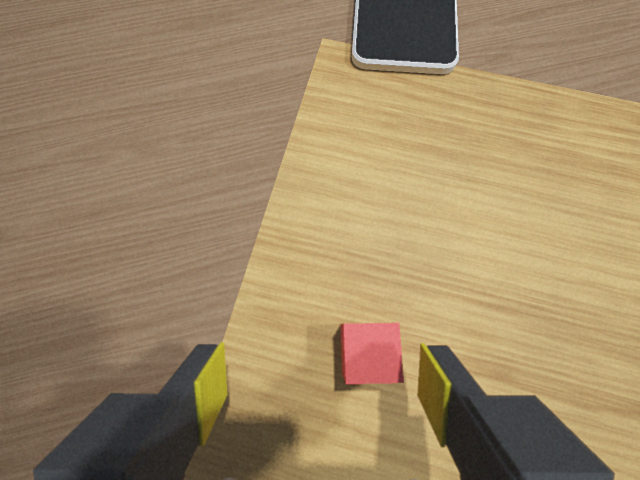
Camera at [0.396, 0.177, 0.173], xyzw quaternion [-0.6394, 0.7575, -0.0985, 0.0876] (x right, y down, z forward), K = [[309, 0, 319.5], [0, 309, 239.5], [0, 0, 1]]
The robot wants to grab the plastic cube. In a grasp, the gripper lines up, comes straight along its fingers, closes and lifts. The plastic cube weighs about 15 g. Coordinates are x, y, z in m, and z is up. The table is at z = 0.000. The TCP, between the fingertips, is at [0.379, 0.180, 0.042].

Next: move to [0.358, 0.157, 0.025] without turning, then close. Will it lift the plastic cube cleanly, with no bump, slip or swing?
No

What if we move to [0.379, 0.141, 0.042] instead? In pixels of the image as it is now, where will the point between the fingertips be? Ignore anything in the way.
[417, 351]

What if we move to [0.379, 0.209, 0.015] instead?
[260, 372]

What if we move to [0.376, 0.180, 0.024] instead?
[323, 371]

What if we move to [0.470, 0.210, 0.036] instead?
[228, 179]
